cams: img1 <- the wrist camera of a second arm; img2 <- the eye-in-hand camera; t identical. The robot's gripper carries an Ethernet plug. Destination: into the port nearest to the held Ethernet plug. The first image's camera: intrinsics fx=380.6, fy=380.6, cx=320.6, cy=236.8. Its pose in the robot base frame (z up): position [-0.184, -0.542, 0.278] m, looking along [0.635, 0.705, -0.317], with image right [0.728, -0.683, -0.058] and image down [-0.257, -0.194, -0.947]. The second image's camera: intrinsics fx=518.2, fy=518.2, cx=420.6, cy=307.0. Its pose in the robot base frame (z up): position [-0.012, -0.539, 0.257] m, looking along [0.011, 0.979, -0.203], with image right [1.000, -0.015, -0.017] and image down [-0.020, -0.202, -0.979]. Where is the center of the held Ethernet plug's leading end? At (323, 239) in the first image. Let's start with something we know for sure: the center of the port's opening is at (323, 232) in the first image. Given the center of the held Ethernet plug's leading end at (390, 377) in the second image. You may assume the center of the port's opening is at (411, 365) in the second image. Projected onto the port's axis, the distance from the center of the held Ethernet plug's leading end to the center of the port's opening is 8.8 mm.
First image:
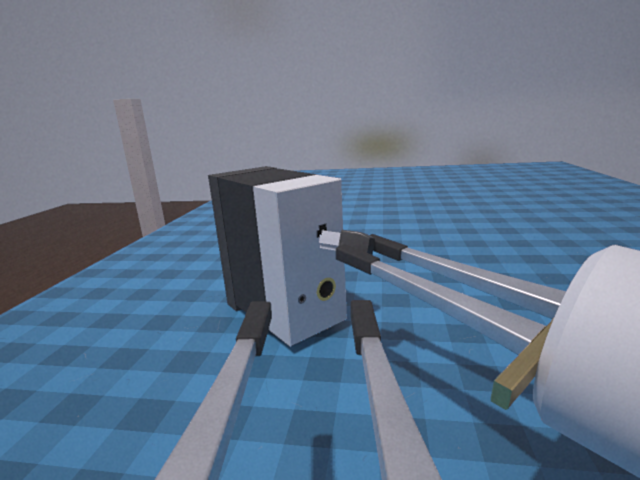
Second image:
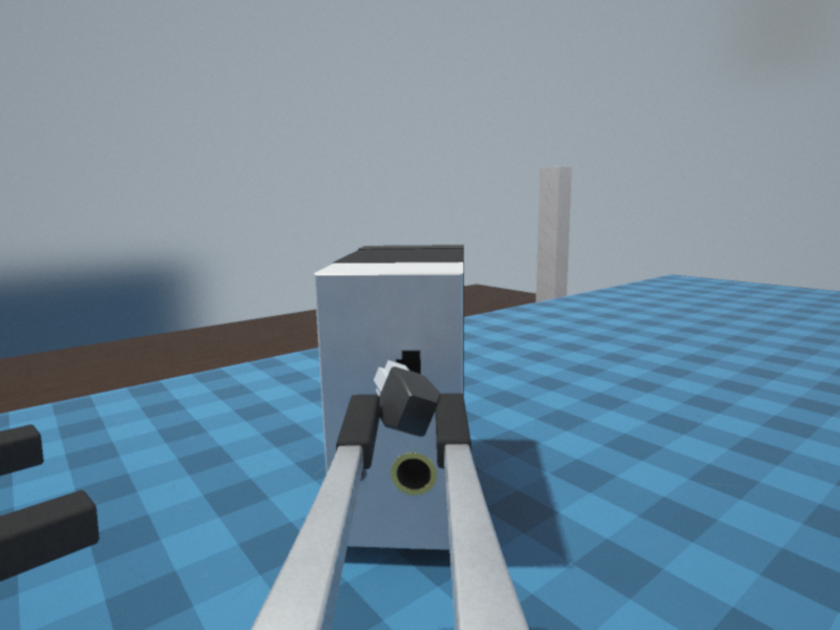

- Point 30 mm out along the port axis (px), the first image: (352, 242)
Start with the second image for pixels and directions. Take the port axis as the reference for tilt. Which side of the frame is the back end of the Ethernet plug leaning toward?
Right
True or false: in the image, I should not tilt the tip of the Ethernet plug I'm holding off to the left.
True
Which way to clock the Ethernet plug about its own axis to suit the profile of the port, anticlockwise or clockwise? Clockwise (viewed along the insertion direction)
Anticlockwise
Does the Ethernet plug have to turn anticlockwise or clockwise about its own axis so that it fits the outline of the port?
Anticlockwise
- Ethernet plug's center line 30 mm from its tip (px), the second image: (413, 410)
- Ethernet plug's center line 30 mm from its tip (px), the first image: (364, 245)
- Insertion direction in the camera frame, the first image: [-0.61, -0.22, 0.76]
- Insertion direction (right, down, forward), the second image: [0.08, -0.20, 0.98]
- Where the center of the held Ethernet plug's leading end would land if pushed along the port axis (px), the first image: (315, 236)
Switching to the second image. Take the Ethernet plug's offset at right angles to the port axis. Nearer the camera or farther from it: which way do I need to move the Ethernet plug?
Nearer the camera.
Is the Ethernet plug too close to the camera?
No.
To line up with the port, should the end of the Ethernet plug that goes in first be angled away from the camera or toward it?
toward
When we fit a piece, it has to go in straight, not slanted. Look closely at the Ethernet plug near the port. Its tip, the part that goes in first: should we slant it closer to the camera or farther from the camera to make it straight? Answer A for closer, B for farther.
A
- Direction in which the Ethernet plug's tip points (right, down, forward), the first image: [-0.85, -0.12, 0.51]
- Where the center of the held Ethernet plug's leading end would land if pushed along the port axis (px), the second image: (393, 369)
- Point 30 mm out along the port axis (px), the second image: (402, 396)
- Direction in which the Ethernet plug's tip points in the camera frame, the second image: [-0.28, -0.19, 0.94]
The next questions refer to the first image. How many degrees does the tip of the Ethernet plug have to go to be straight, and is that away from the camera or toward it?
18°, away from the camera
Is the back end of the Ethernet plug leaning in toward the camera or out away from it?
away
